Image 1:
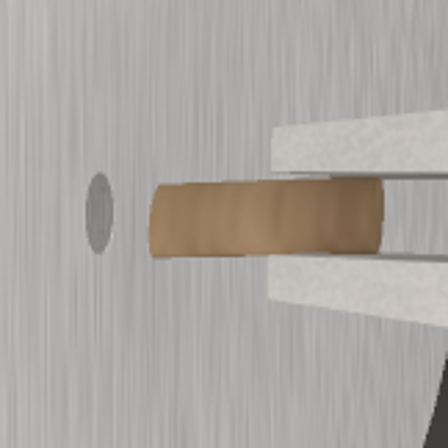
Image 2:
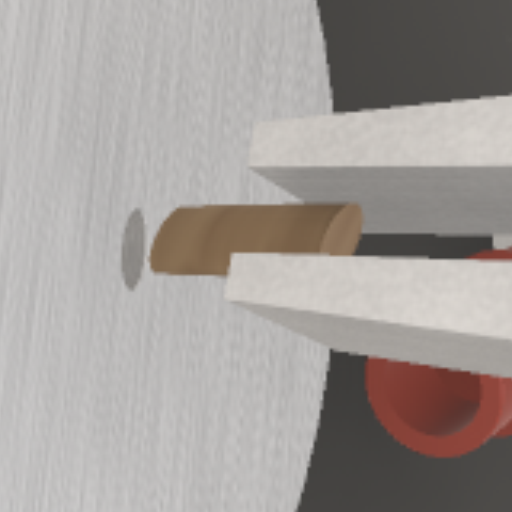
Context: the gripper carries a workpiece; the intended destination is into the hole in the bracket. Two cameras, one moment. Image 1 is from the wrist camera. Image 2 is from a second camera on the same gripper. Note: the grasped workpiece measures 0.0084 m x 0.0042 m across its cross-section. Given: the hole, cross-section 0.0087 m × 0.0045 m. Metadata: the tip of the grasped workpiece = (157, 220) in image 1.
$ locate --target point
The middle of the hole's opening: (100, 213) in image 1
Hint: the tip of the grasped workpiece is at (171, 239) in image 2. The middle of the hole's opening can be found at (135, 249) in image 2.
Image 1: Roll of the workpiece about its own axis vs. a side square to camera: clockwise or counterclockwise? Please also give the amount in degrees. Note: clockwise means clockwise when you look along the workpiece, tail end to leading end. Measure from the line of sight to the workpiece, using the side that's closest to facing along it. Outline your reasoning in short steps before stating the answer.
Across its leading end, its midline runs from (152, 256) to (162, 185)
Square to the camera, that would run from (158, 259) to (156, 182)
So it's rolled about 22° clockwise
So: Clockwise, 22°
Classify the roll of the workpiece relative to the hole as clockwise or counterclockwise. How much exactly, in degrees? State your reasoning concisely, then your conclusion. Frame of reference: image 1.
Across its leading end, its midline runs from (152, 256) to (162, 185)
Matched to the hole, that would run from (159, 258) to (155, 182)
So it's rolled about 26° clockwise
So: Clockwise, 26°
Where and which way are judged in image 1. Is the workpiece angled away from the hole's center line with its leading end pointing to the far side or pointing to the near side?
Near side
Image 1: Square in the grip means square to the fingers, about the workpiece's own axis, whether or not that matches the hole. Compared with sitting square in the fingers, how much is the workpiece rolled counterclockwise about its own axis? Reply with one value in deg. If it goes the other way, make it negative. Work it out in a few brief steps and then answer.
Across its leading end, its midline runs from (152, 256) to (162, 185)
Square in the fingers, that would run from (158, 259) to (156, 182)
So it's rolled about 21° clockwise
So: -21
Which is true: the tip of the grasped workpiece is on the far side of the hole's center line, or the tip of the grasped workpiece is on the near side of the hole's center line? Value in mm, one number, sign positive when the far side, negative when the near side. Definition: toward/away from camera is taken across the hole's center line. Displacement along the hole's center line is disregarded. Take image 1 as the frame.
2.3
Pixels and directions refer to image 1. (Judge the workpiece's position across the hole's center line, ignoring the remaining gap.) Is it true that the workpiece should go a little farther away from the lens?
No
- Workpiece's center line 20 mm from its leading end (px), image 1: (336, 215)
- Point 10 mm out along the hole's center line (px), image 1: (172, 219)
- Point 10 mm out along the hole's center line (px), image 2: (213, 248)
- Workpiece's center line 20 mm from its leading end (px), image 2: (307, 240)
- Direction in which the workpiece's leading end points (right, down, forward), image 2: [-0.68, 0.03, 0.74]
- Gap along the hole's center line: 6.1 mm
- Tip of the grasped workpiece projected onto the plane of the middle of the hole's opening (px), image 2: (124, 240)
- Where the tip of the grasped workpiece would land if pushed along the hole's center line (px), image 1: (114, 216)
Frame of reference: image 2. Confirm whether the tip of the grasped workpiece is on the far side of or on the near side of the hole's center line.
Near side
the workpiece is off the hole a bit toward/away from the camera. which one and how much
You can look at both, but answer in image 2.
toward, 2.1 mm
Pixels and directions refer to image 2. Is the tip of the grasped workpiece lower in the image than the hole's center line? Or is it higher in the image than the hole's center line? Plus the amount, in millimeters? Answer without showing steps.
Higher, 1.0 mm
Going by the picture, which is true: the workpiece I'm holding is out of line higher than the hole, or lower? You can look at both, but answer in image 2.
higher
